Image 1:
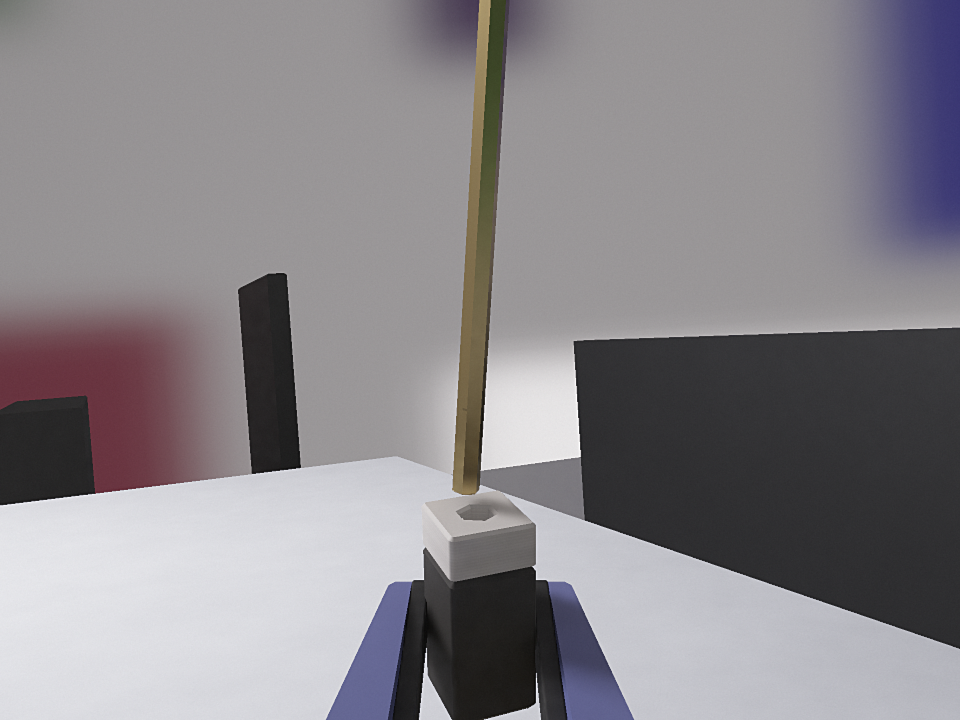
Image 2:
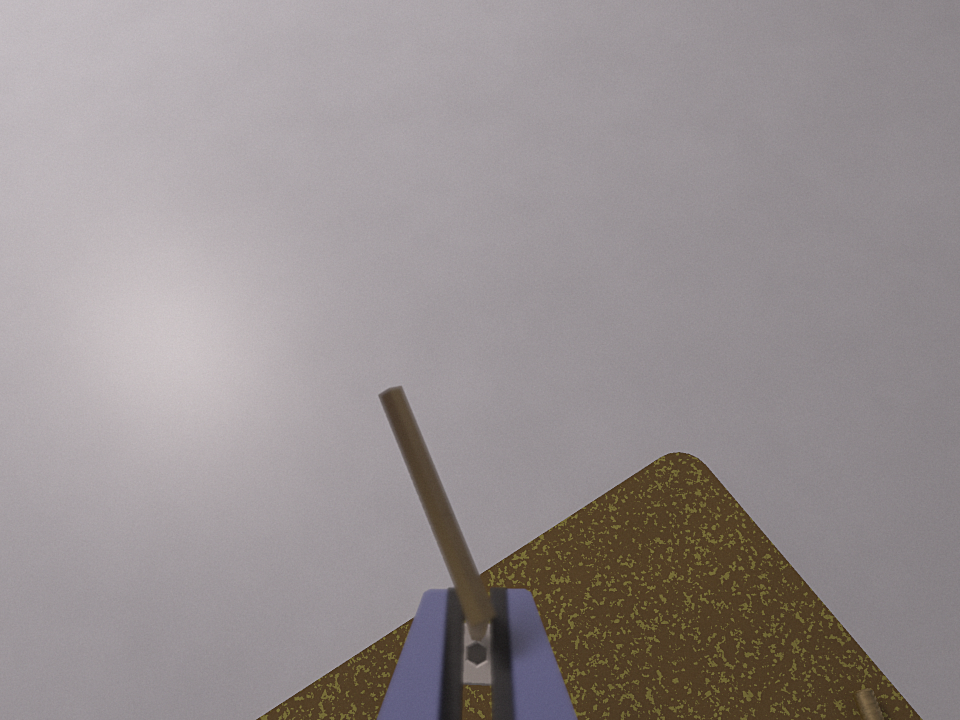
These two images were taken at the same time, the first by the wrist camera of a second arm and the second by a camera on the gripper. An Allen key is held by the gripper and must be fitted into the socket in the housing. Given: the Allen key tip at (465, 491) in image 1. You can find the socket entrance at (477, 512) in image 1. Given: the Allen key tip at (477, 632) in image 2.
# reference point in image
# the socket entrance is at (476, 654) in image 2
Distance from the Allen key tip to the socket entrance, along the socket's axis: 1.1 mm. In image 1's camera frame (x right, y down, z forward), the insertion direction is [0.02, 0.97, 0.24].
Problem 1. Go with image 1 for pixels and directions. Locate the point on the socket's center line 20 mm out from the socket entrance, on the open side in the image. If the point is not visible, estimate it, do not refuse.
(473, 343)

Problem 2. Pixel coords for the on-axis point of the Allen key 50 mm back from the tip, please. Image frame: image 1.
(491, 53)

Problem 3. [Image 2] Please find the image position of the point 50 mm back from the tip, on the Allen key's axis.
(477, 618)

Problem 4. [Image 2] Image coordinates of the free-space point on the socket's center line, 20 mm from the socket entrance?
(465, 656)

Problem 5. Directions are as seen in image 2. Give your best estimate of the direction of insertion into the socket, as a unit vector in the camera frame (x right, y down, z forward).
[0.09, 0.31, 0.95]

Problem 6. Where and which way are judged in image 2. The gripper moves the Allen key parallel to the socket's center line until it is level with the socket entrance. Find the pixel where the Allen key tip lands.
(477, 632)

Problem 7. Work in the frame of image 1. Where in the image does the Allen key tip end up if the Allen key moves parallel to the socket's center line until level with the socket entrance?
(466, 500)

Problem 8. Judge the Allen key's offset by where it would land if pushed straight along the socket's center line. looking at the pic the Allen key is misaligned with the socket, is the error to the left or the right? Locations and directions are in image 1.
to the left

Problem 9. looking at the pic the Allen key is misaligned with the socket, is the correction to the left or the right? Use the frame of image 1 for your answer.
to the right

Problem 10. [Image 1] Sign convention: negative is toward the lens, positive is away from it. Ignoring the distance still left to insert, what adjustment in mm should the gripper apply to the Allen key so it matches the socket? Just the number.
-4

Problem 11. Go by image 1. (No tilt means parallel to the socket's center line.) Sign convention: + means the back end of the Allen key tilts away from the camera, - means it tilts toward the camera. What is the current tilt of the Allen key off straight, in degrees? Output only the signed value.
+4

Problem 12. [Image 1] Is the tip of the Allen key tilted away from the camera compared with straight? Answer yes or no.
no

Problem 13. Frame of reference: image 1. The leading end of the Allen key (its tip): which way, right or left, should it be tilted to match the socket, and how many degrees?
Right, 4°

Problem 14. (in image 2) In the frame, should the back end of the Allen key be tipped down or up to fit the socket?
down

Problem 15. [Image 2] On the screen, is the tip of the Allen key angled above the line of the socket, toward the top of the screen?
No
